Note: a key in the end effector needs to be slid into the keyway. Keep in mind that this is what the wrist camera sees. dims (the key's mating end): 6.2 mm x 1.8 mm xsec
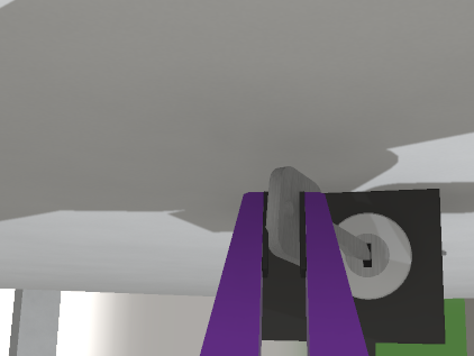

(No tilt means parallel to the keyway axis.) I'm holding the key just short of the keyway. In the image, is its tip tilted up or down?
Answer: Down
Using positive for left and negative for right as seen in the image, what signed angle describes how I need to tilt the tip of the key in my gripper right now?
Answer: 17°
